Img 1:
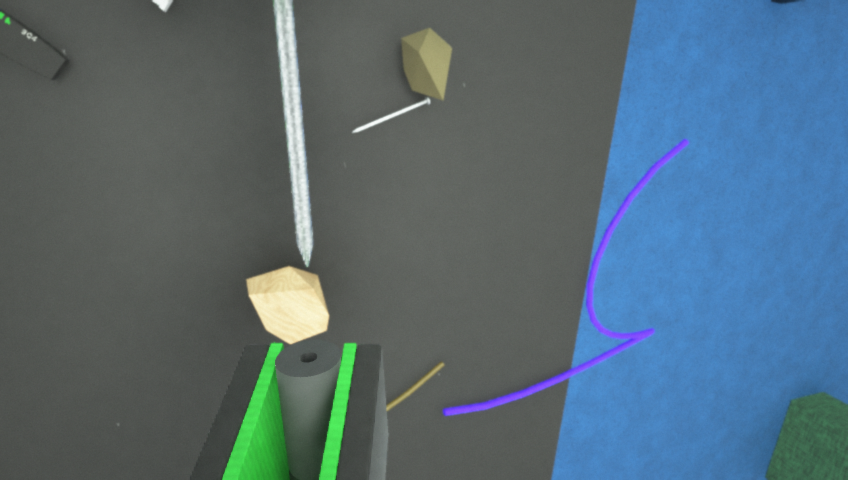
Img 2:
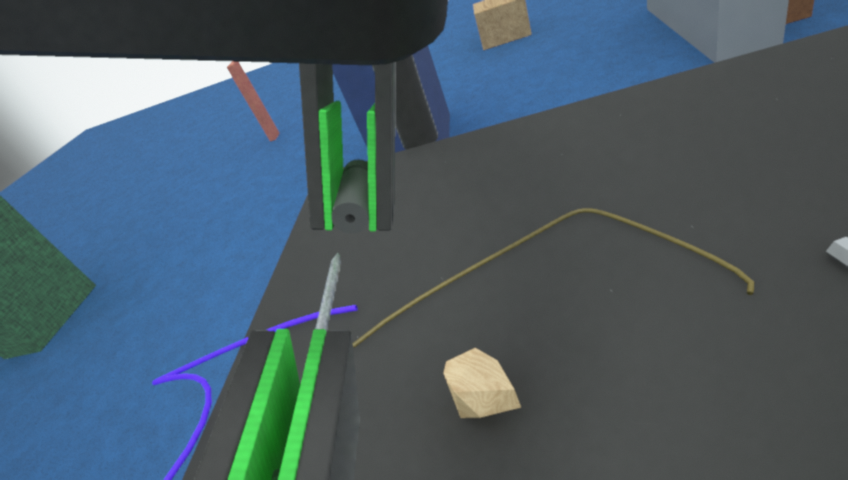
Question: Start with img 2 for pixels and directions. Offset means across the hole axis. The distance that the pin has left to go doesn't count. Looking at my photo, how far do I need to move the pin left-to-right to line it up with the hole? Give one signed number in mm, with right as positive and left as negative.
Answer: +1.0 mm
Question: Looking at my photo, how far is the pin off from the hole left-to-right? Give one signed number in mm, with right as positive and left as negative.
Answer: -1.0 mm
